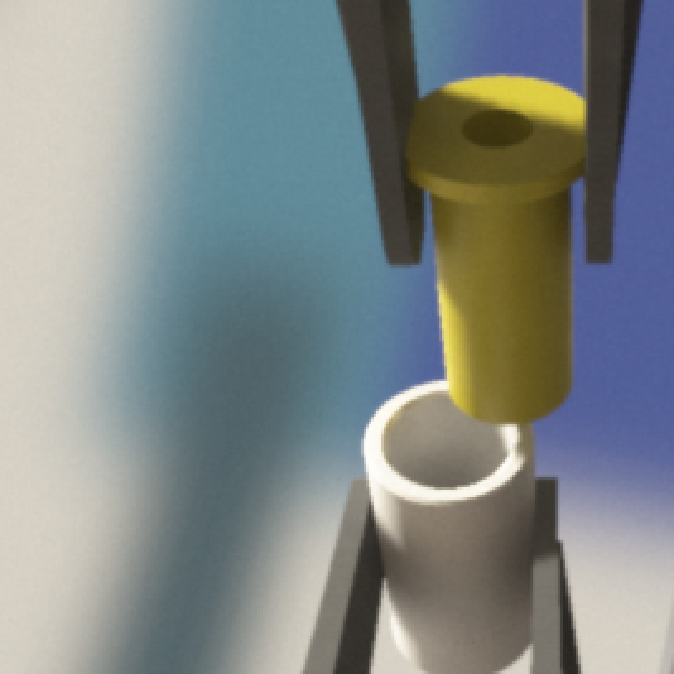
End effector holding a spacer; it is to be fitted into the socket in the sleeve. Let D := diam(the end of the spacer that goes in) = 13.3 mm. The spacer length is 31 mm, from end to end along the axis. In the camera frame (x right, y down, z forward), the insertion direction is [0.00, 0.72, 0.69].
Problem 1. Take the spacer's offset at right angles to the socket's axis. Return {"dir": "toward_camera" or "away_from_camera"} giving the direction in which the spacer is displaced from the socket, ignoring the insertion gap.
{"dir": "away_from_camera"}
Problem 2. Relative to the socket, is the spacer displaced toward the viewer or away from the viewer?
Away from the viewer
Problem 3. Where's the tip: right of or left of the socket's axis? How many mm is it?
right, 6.9 mm
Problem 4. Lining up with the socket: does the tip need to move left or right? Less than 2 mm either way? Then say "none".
left
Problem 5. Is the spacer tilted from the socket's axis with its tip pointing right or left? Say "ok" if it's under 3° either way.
ok
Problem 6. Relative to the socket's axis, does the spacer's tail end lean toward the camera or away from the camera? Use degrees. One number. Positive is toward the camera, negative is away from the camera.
-1
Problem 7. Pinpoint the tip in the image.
[510, 380]
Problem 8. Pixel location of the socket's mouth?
[449, 437]
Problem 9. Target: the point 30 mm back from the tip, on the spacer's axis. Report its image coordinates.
[498, 141]
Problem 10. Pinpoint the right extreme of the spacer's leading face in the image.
[572, 376]
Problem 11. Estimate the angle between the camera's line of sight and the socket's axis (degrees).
43°
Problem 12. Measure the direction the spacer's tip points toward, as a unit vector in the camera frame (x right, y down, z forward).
[0.01, 0.73, 0.68]
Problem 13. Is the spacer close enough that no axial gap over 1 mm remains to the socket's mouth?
no
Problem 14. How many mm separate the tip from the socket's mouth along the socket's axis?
4.5 mm
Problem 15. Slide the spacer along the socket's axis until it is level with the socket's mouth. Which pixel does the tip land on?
[511, 409]
